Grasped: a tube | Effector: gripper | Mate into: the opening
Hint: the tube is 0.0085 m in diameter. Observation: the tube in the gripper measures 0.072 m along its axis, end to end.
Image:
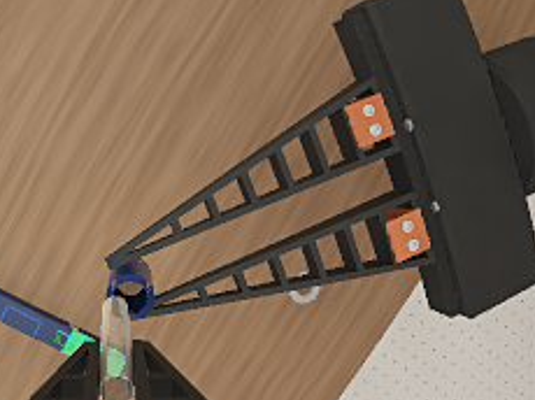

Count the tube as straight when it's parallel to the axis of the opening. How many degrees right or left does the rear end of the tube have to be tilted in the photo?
2° left.
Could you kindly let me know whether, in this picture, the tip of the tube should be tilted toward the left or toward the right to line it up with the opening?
The tip should be tilted toward the right.
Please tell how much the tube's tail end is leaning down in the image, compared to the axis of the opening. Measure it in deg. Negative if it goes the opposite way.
1
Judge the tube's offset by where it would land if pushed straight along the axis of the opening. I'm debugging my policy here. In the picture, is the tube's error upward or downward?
Downward
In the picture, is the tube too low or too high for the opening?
It's too low in the picture.
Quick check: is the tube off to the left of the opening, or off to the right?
It's off to the left.
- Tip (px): (115, 308)
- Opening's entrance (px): (130, 298)
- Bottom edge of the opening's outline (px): (129, 314)
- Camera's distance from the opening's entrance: 22.9 cm
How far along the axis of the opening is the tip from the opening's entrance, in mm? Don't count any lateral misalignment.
Can't tell exactly when looking along the axis: roughly 0 to 11 mm. A look from the side would settle it.
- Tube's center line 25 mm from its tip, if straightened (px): (112, 328)
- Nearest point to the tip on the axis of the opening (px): (129, 303)
